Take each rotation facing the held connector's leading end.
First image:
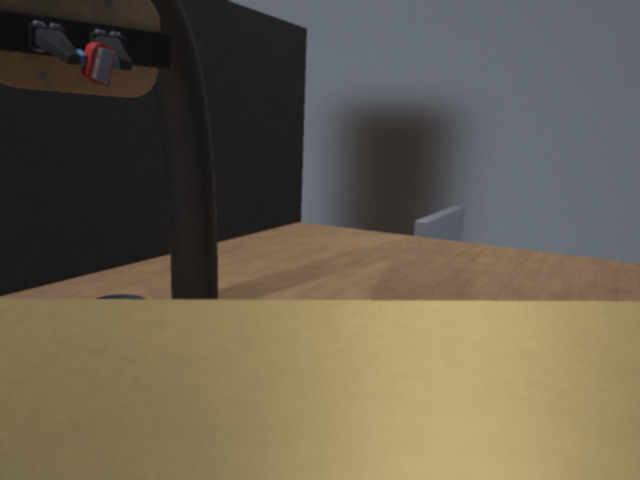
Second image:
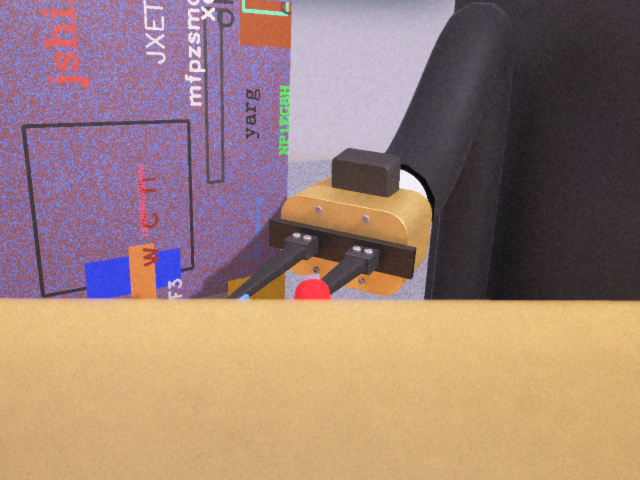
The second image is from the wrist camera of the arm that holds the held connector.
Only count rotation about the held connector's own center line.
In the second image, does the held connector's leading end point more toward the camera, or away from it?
Away
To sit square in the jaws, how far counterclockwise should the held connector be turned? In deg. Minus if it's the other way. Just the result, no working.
+12
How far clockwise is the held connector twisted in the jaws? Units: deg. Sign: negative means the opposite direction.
+12
